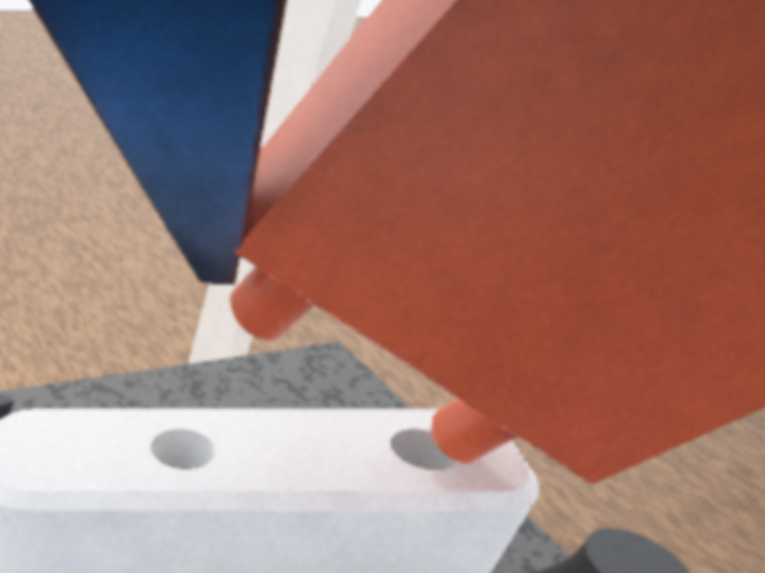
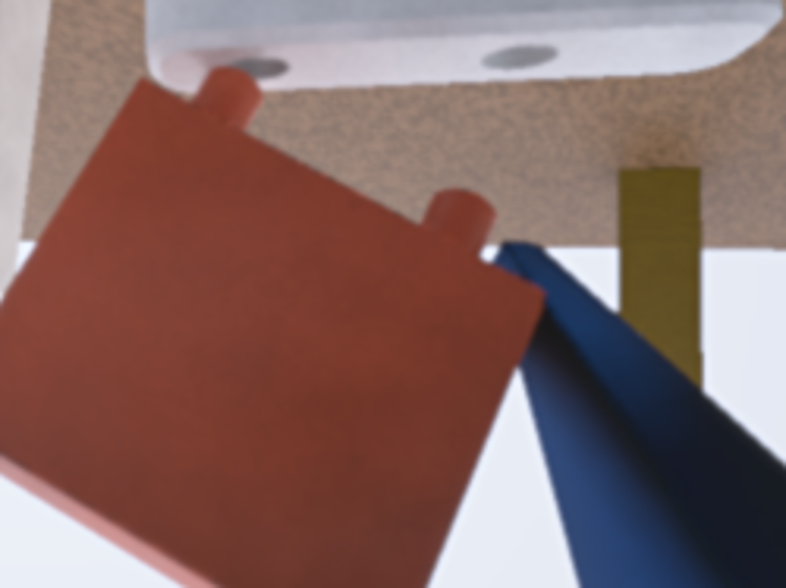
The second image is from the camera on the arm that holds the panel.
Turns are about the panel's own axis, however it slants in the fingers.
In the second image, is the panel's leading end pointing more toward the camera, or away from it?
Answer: away
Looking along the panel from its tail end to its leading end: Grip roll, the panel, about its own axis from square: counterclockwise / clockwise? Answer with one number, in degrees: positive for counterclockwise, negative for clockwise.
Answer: -4
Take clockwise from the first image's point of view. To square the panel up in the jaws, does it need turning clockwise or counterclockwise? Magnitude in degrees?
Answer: counterclockwise, 4°
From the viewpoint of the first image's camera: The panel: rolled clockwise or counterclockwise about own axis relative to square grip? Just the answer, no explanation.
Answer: clockwise
